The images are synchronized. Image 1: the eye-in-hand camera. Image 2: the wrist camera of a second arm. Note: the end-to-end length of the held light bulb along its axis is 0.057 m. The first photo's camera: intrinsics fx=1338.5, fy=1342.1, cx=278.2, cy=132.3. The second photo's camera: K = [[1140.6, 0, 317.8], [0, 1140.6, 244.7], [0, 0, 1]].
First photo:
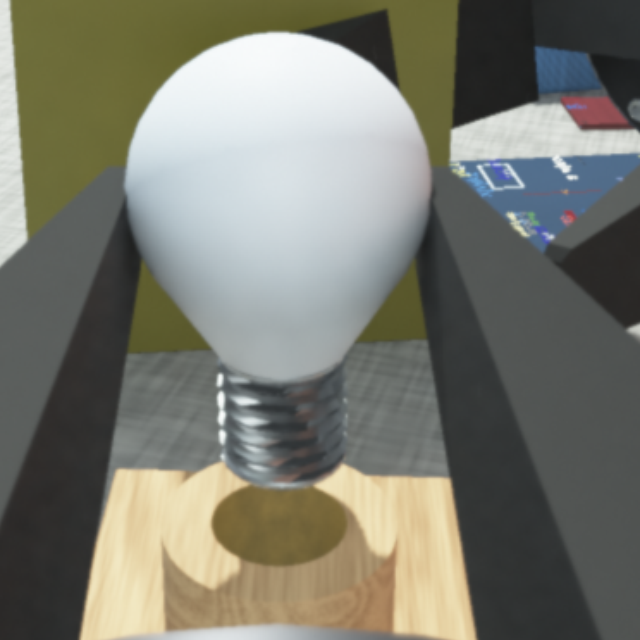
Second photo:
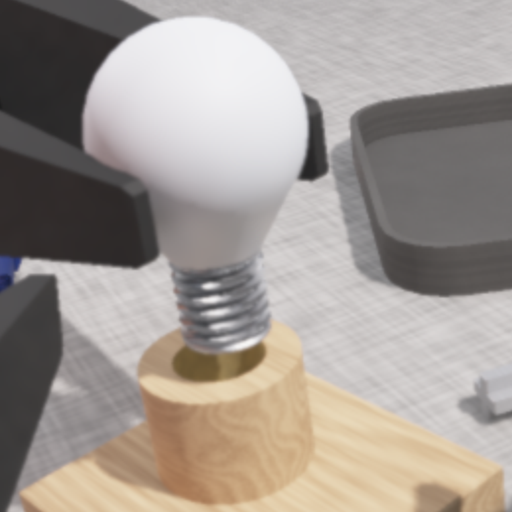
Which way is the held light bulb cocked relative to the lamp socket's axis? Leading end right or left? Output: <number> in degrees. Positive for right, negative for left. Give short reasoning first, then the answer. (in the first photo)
Leading end at (284, 454)
50 mm back along its center line: (276, 100)
If it were straight, that would be at (285, 98)
The difference has a component of 8.9 px left
At about 8.39 px/mm, that's 8.9 / 8.39 = 1.1 mm
Its back end leans asin(1.1 / 50) = 1° that way, so its leading end points right
Answer: 1
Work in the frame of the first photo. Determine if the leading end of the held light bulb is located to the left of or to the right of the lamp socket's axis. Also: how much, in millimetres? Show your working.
Leading end at (284, 454), lamp socket at (279, 521)
Gap along the axis ≈ 7.1 mm
Pushed straight in, it lands at (284, 499)
Its miss has a component of 5.3 px right
Scale that way ≈ 7.52 px/mm
Offset = 5.3 / 7.52 = 0.7 mm
Answer: 0.7 mm right
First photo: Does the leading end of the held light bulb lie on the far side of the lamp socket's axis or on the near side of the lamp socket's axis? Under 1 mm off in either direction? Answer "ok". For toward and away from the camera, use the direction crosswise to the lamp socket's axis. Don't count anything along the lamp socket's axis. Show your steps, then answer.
The first photo: leading end at (284, 454), lamp socket at (279, 521)
The second photo: leading end at (227, 332), lamp socket at (219, 356)
Let g be the gap along the axis, d the offset away from the first photo's camera, and s the offset to the right in the first photo
s ≈ 0.7 mm
In the first photo it looks 8.4 mm out along the axis: 0.8 g + 0.6 d = 8.4
In the second photo it looks 4.0 mm out along the axis: 0.86 g - 0.41 d - 0.3 s = 4.0
Solving: g = 7.1 mm, d = 4.6 mm
Answer: Far side
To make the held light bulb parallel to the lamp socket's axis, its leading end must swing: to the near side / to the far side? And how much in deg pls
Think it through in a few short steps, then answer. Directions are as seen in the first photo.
Leading end at (284, 454)
50 mm back along its center line: (276, 100)
If it were straight, that would be at (285, 98)
The difference has a component of 1.3 px to the near side
At about 2.82 px/mm, that's 1.3 / 2.82 = 0.5 mm
Its back end leans asin(0.5 / 50) = 1° that way, so its leading end points to the far side
Answer: 1° to the near side
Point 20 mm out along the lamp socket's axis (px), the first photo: (279, 389)
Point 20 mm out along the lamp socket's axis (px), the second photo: (202, 261)
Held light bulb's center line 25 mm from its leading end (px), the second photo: (207, 206)
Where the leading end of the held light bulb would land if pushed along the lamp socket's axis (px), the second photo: (233, 365)
